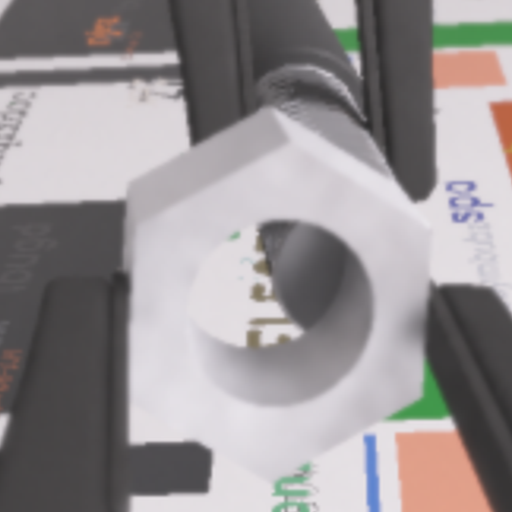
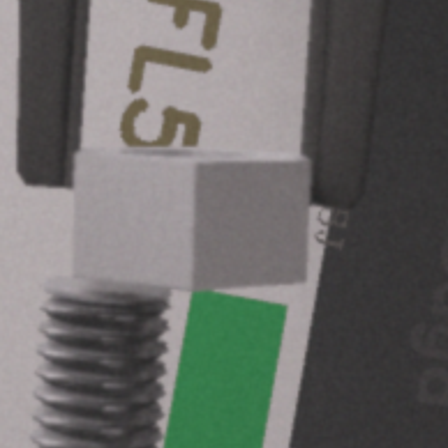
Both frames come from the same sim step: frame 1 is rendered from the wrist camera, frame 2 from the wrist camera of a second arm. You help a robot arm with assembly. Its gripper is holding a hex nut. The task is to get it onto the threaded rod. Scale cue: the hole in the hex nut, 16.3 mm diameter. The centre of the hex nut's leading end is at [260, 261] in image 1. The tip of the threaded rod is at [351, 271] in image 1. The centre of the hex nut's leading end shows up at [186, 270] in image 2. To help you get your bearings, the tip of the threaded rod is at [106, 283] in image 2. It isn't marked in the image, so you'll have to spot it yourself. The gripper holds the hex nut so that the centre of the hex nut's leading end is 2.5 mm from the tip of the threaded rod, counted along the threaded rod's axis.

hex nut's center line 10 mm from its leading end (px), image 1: [275, 298]
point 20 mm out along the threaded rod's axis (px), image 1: [385, 361]
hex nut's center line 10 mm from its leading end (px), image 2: [188, 184]
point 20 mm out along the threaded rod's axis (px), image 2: [118, 115]
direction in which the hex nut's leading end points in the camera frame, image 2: [-0.02, 1.00, 0.05]
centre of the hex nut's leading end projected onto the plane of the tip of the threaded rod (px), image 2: [185, 291]
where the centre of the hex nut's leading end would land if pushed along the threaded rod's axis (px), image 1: [258, 252]
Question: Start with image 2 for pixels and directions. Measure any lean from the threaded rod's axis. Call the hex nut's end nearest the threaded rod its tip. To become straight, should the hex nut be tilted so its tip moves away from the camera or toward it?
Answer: It should be tilted so its tip moves toward the camera.
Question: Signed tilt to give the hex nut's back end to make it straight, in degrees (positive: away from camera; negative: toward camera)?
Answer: +2.7°
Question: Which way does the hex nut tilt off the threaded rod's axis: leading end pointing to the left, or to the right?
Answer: right
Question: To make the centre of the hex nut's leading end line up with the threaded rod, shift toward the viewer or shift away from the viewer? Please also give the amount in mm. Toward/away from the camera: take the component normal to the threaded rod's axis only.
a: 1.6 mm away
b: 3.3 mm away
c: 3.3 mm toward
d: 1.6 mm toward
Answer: a
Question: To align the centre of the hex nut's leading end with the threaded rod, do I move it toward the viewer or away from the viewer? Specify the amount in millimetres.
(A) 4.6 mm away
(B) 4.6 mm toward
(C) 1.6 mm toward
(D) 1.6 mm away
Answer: D
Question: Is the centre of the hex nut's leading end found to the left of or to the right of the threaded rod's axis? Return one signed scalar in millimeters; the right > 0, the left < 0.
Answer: 9.2
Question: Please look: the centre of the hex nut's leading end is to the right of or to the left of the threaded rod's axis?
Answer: right
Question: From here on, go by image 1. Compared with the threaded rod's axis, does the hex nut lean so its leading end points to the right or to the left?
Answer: left
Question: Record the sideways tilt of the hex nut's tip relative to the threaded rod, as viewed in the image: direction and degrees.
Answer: Left, 3.3°
